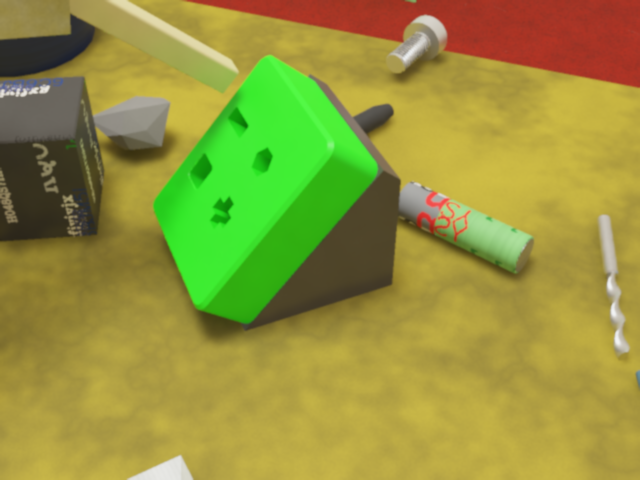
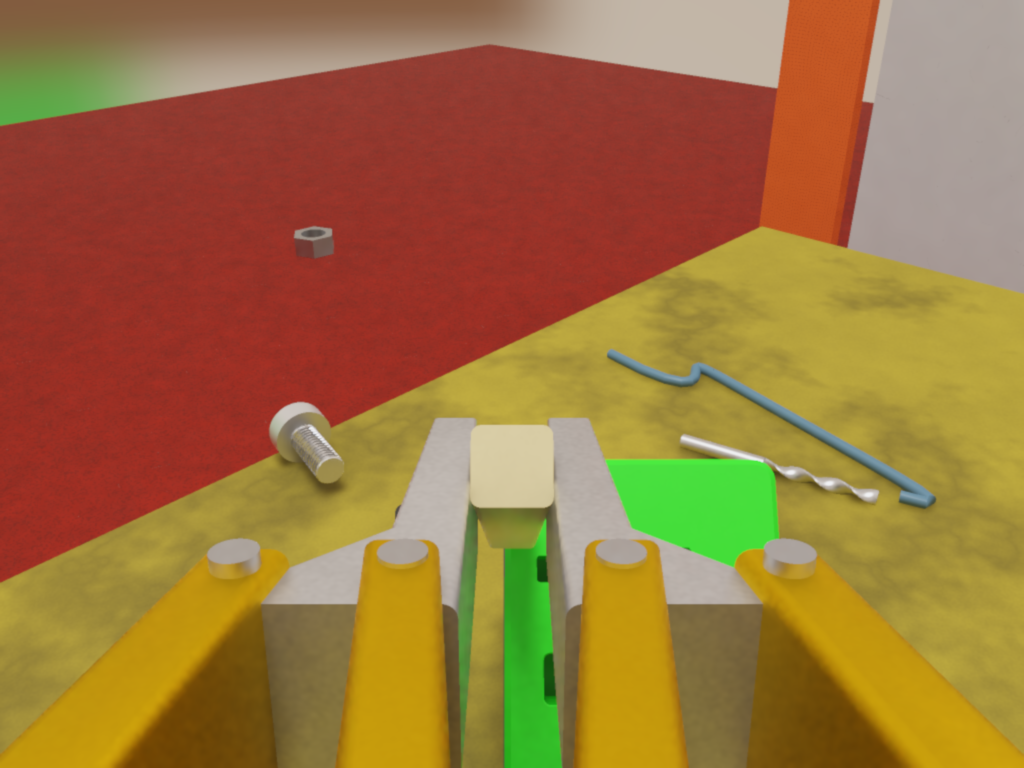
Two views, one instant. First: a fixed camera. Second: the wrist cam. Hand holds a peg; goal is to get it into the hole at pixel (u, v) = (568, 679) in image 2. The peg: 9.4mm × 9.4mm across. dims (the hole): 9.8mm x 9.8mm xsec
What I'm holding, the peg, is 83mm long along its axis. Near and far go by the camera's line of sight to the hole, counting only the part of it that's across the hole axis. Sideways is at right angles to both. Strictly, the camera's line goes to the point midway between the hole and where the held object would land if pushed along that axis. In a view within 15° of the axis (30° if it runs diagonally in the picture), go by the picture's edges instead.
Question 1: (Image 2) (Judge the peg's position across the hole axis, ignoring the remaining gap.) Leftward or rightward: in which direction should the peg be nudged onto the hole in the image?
Rightward
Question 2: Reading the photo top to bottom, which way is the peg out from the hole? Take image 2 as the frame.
Toward the top
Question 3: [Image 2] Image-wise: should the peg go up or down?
Down
